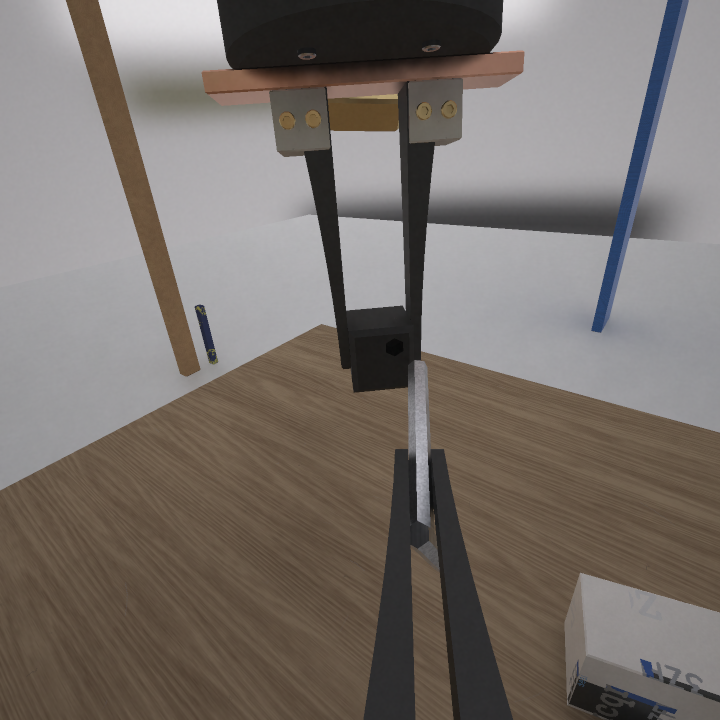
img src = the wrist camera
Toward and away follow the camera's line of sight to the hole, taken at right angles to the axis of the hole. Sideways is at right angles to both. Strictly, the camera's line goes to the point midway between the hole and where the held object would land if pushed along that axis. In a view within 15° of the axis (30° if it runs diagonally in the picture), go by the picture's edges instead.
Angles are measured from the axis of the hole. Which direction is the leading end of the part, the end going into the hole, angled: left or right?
right

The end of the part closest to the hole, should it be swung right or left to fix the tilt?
It should be swung left.

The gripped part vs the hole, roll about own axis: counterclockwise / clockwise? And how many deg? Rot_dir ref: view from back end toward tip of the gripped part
Counterclockwise, 21°

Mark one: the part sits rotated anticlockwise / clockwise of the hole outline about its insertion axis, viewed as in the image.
anticlockwise

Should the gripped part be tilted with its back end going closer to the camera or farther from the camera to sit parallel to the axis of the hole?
Closer

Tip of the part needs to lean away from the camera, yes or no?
Yes

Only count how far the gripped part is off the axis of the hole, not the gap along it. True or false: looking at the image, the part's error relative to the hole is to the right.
True

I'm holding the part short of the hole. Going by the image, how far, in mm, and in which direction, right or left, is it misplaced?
5.2 mm, right

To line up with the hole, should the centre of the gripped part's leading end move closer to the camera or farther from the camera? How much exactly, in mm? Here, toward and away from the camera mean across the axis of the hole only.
Closer, 5.9 mm

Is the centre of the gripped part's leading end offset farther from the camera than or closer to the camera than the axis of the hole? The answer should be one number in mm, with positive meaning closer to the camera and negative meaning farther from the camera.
-5.9
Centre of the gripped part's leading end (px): [417, 365]
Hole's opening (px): [394, 347]
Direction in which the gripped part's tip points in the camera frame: [0.07, -0.74, 0.67]
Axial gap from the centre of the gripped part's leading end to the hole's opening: 9.0 mm
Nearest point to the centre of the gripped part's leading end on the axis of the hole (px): [398, 357]
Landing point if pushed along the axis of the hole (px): [412, 354]
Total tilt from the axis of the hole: 25°
